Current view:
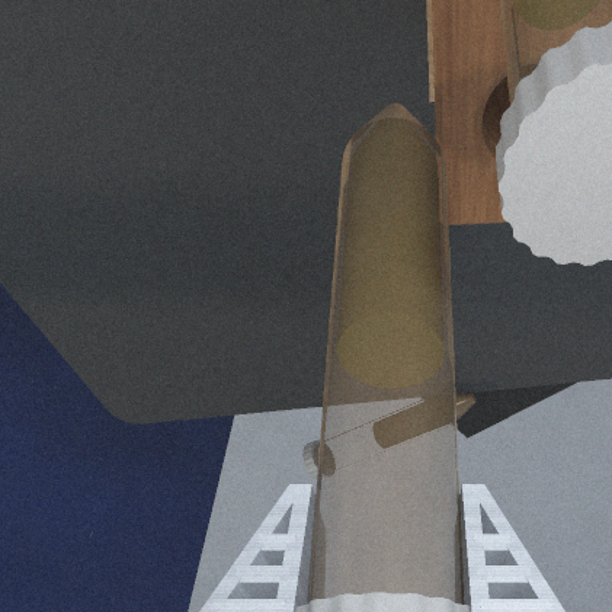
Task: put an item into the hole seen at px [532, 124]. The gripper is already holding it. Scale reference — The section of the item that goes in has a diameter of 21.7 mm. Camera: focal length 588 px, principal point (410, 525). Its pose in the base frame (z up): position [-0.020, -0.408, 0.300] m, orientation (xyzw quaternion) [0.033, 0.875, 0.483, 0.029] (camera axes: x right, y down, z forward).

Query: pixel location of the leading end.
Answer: (395, 115)
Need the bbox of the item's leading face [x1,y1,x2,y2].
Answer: [383, 102, 407, 128]
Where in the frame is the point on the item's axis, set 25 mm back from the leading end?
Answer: (393, 189)
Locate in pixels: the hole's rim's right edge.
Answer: (583, 118)
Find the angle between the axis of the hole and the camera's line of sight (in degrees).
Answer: 31
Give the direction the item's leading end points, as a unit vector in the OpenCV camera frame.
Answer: [0.00, -0.90, 0.43]
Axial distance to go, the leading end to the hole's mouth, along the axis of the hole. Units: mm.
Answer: 2.4 mm
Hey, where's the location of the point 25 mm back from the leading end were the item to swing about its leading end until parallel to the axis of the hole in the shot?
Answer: (392, 189)
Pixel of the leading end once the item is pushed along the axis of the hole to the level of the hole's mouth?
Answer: (395, 109)
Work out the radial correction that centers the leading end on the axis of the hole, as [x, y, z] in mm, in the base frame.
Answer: [-30.9, 5.8, -0.6]
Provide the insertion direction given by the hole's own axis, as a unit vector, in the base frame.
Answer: [0.00, -0.11, -0.99]
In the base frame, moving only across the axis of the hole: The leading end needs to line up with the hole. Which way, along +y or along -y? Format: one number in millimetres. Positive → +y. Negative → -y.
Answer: 5.8
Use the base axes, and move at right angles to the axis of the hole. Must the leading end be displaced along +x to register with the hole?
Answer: no
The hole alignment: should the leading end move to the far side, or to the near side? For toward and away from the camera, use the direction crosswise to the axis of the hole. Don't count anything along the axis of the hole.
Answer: far side
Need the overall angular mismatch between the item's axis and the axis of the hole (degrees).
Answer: 1
